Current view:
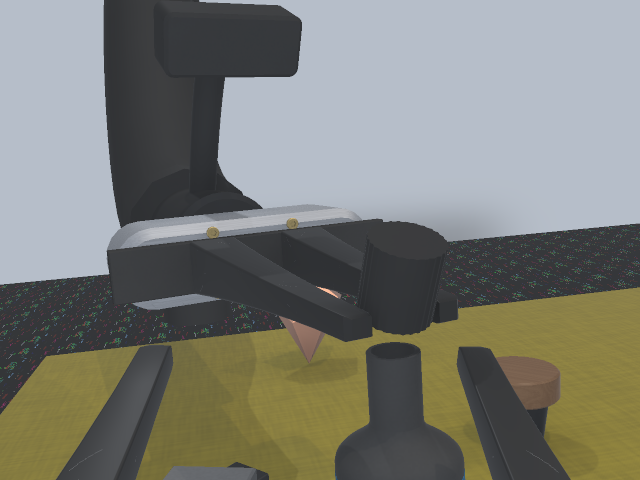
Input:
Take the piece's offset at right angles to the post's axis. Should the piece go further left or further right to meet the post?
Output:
left
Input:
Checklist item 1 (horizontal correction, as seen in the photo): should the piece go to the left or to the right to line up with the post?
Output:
Left
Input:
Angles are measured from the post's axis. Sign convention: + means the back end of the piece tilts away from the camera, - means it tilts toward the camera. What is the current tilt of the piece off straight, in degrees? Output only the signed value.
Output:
-19
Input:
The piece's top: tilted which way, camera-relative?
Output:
Toward the camera.
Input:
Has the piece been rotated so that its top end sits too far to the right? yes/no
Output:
yes
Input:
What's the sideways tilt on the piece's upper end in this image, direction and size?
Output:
Right, 11°
